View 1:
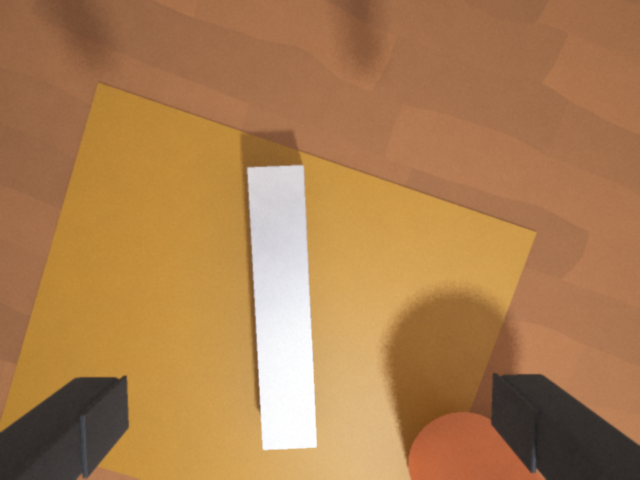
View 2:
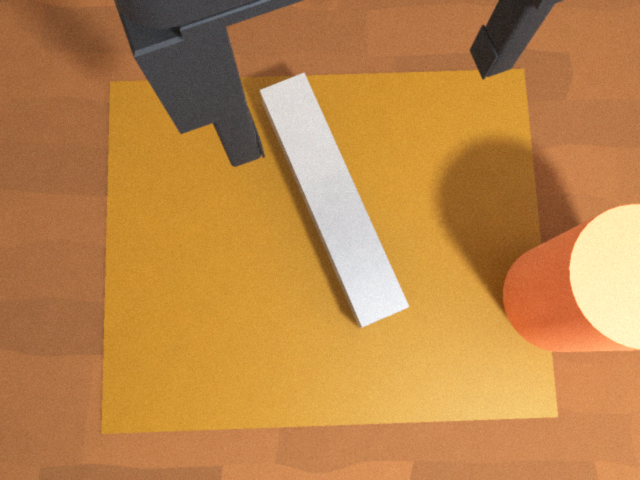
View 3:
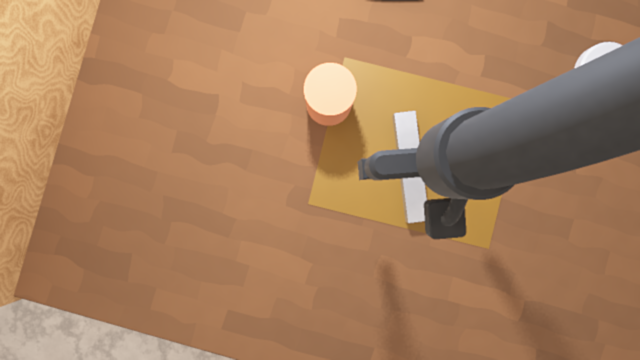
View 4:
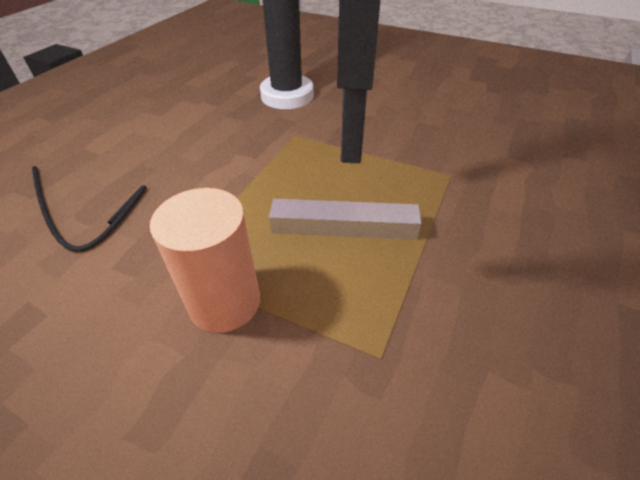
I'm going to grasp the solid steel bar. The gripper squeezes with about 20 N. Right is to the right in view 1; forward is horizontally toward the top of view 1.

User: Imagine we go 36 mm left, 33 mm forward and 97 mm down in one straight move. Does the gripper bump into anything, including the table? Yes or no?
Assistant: No
